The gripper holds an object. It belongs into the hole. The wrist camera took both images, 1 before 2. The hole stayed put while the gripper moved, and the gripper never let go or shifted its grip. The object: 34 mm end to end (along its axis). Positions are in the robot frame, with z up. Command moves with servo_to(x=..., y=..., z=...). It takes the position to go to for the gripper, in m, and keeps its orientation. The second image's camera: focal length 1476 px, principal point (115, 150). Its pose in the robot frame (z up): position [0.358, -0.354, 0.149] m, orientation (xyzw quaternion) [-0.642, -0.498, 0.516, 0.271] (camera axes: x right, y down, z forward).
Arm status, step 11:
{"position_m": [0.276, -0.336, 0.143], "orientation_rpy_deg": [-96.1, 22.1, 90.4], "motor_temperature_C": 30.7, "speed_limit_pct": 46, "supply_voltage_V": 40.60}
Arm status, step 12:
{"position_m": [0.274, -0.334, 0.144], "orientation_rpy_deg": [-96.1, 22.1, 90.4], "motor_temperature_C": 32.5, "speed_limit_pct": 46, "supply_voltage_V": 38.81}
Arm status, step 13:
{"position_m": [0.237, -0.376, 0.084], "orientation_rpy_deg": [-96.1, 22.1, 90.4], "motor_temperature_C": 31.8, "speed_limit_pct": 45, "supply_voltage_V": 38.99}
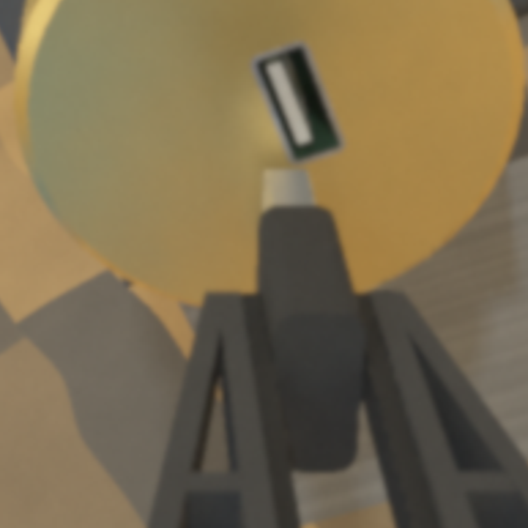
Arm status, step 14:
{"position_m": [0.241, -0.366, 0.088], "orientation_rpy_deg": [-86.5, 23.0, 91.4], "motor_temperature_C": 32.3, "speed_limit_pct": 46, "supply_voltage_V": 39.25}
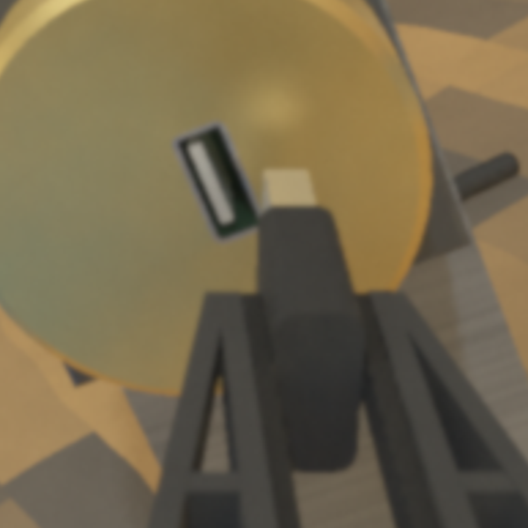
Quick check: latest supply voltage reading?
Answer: 39.25 V

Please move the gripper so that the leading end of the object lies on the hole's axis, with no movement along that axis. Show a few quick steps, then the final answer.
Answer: Now at [0.241, -0.366, 0.088]
Move by [0.000, -0.005, 0.004]
x: 0.241 + 0.000 = 0.241
y: -0.366 - 0.005 = -0.371
z: 0.088 + 0.004 = 0.092
=> servo_to(x=0.241, y=-0.371, z=0.092)

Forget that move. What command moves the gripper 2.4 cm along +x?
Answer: servo_to(x=0.265, y=-0.366, z=0.088)
